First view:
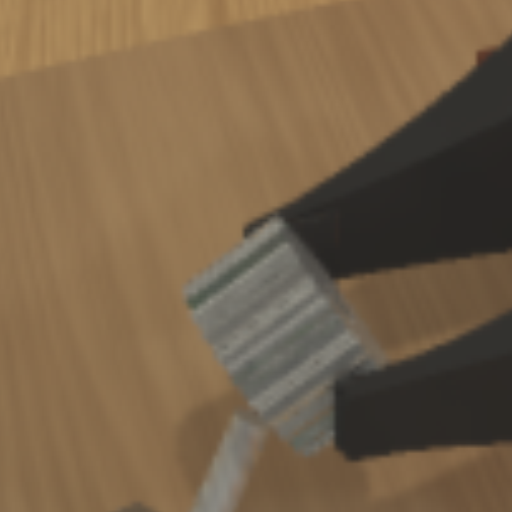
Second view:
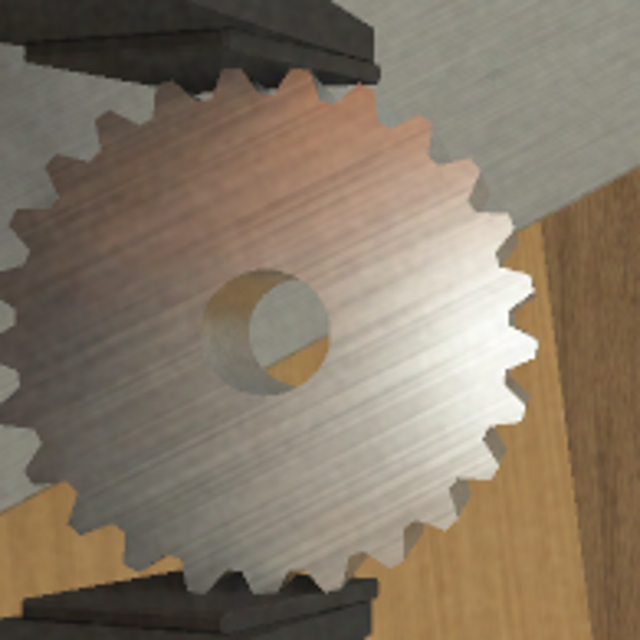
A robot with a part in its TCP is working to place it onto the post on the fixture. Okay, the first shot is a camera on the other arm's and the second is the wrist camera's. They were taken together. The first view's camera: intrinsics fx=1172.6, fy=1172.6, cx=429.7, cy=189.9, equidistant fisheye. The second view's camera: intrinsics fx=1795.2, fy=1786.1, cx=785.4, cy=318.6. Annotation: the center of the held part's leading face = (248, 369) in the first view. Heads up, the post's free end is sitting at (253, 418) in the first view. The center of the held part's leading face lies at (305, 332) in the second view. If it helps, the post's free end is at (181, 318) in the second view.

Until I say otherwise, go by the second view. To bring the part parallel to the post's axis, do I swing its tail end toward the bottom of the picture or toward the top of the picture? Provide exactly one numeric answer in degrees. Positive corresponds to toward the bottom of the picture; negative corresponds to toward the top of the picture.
19
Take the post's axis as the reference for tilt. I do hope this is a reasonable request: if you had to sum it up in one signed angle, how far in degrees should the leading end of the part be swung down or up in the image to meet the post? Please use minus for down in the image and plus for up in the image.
+19°
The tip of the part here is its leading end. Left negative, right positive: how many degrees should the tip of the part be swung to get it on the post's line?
-21°
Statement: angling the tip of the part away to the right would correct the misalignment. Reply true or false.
false
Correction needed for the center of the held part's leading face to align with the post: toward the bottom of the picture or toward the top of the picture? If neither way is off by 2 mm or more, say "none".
none
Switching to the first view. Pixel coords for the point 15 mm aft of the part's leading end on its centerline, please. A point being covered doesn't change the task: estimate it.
(314, 321)
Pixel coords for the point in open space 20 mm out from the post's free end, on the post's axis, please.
(295, 325)
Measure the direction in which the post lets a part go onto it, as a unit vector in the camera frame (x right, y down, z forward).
[-0.42, 0.90, 0.09]
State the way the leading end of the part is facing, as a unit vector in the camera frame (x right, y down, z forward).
[-0.80, 0.59, -0.04]
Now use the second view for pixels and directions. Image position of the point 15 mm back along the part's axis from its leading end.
(277, 332)
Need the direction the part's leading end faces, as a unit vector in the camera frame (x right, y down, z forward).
[-0.13, 0.01, 0.99]
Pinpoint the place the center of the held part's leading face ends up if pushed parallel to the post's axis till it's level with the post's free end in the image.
(271, 299)
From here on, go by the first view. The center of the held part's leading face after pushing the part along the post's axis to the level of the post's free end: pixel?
(226, 418)
